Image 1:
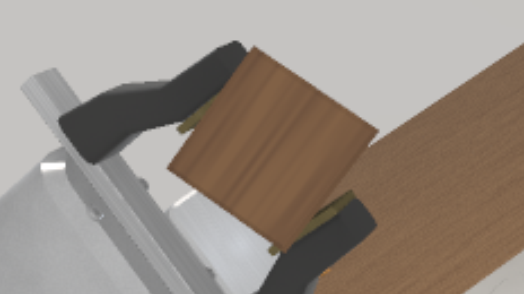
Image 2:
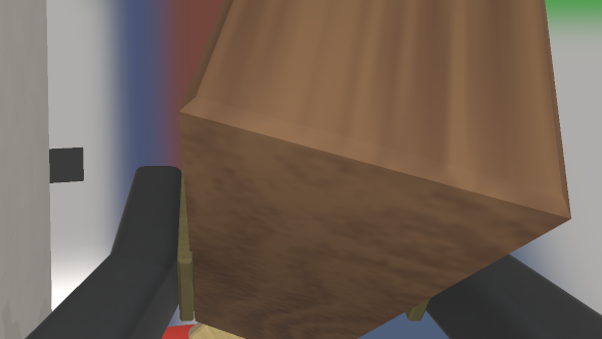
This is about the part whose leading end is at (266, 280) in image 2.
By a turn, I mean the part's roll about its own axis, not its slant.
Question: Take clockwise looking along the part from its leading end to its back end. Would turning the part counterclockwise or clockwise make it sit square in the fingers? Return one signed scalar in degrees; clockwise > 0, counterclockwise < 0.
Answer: 18
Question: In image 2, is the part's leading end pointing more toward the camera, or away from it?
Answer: away
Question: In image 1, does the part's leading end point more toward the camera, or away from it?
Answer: toward
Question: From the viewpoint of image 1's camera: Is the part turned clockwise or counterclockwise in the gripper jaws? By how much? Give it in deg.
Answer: 18° counterclockwise
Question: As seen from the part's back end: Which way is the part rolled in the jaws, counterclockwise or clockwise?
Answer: clockwise
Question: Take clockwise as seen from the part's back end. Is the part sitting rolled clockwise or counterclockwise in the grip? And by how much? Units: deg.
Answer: 18° clockwise
